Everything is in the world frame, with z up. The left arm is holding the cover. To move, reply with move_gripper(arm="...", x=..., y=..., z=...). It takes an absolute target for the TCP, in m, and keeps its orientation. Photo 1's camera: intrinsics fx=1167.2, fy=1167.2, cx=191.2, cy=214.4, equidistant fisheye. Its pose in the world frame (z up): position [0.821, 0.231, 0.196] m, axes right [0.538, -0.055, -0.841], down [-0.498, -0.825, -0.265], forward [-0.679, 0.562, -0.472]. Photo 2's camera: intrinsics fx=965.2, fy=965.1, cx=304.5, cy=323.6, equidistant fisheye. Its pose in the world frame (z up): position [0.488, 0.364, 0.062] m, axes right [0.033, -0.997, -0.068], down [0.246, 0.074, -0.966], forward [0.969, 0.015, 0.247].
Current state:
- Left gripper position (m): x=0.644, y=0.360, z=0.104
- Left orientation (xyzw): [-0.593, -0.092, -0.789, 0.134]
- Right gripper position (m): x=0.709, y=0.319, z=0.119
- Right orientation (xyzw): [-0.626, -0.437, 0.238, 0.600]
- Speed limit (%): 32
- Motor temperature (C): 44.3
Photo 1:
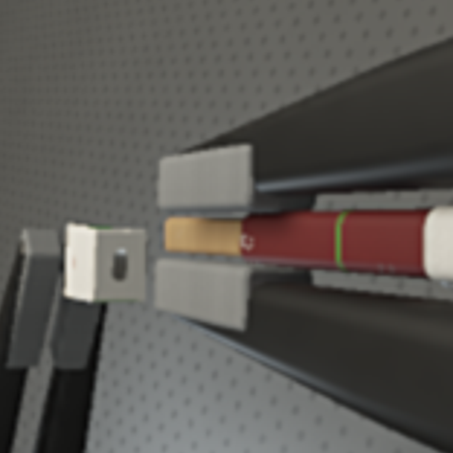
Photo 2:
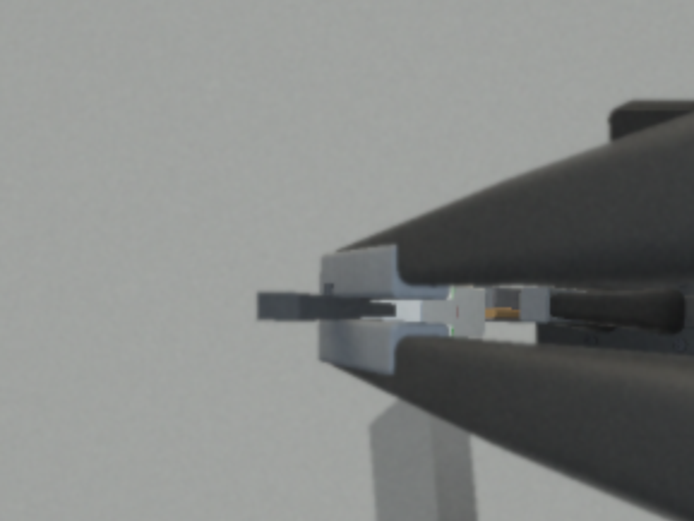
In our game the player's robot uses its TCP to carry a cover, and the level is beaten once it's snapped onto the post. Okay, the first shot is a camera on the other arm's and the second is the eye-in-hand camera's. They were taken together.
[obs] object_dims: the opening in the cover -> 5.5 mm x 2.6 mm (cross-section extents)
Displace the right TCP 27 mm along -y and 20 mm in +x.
move_gripper(arm="right", x=0.729, y=0.292, z=0.119)
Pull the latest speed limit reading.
32%
